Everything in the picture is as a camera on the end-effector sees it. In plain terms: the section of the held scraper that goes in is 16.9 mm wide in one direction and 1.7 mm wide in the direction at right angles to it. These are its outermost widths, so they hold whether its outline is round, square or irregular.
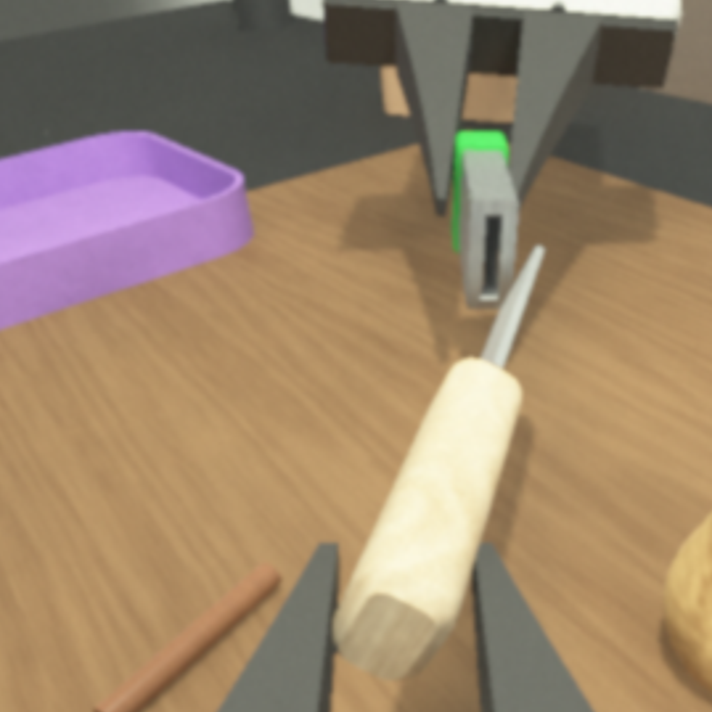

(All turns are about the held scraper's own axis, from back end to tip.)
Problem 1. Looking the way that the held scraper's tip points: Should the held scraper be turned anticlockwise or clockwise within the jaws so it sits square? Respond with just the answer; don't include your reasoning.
anticlockwise

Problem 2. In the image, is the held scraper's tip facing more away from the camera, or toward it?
away

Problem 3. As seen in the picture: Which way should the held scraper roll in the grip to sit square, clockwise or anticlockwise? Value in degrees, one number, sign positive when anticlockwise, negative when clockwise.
24

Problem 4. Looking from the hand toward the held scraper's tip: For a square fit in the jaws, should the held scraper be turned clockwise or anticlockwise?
anticlockwise
